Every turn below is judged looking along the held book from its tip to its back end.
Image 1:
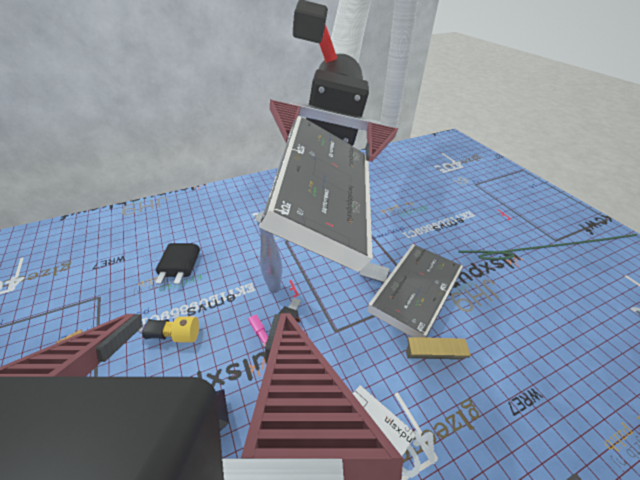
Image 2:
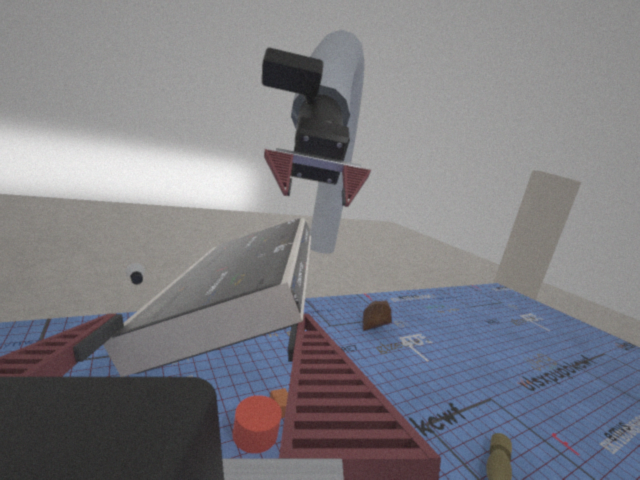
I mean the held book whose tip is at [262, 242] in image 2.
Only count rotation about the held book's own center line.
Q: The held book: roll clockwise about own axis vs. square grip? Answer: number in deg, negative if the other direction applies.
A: +19

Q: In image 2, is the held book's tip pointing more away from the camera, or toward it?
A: away
